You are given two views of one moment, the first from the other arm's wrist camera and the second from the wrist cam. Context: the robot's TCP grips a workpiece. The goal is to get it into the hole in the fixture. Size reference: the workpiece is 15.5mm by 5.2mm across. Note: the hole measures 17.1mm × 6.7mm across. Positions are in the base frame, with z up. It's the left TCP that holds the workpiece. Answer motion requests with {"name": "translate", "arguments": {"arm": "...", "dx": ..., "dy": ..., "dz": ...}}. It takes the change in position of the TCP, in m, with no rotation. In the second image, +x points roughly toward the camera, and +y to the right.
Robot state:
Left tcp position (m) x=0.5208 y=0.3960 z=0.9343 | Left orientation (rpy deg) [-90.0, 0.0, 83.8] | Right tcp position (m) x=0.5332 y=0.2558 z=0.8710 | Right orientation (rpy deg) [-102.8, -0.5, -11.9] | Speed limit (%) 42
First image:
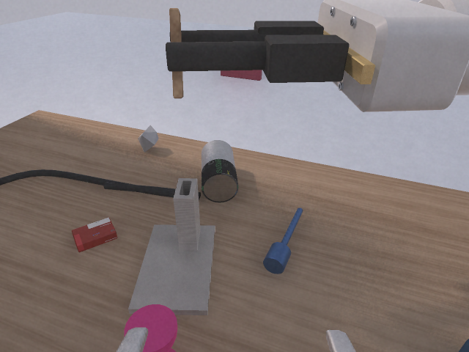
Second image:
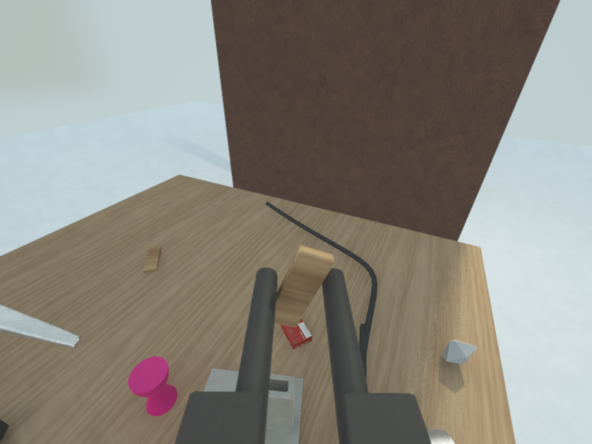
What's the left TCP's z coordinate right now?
0.9343 m
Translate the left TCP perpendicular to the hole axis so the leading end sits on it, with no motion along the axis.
{"name": "translate", "arguments": {"arm": "left", "dx": -0.0006, "dy": -0.0046, "dz": 0.0000}}
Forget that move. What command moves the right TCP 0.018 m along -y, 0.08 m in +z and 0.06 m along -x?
{"name": "translate", "arguments": {"arm": "right", "dx": -0.0600, "dy": -0.0180, "dz": 0.0800}}
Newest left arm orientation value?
[-90.0, 0.0, 83.8]
